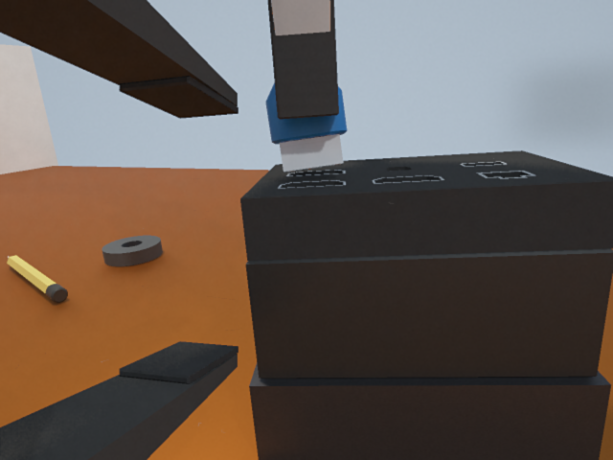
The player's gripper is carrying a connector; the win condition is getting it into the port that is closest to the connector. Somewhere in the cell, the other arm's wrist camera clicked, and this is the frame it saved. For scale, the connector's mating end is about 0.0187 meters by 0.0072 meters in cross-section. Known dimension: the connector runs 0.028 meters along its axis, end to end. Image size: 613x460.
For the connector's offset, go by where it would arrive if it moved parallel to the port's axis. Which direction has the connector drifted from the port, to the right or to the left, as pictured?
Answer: It has drifted to the right.
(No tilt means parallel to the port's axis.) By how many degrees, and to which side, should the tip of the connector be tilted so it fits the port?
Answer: 4° to the left
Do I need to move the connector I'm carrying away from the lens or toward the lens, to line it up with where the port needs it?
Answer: I need to move it toward the lens.
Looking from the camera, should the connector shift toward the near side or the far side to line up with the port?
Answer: Near side
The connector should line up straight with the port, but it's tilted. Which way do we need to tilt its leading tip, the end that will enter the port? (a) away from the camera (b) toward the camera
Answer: a
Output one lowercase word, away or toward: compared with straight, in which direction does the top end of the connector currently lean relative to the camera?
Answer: away
